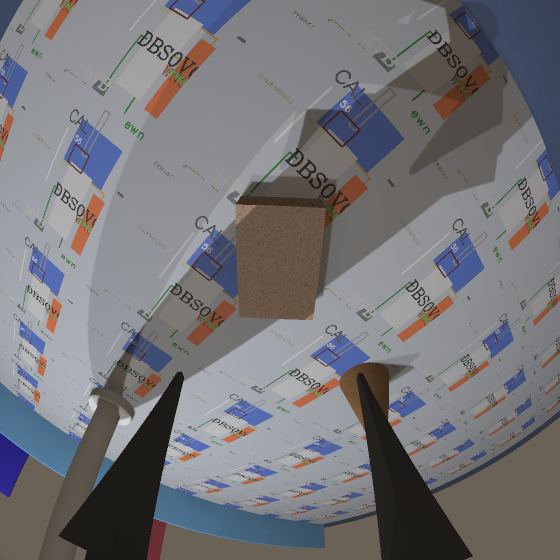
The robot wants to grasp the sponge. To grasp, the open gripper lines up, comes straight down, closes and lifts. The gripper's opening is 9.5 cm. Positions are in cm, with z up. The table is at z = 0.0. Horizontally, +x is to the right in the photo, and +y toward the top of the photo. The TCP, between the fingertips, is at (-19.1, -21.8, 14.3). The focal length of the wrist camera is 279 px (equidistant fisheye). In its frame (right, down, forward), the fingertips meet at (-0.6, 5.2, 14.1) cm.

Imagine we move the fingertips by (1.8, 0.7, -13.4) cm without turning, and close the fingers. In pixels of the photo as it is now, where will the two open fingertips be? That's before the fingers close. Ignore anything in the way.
(243, 258) and (346, 257)

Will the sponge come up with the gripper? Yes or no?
No
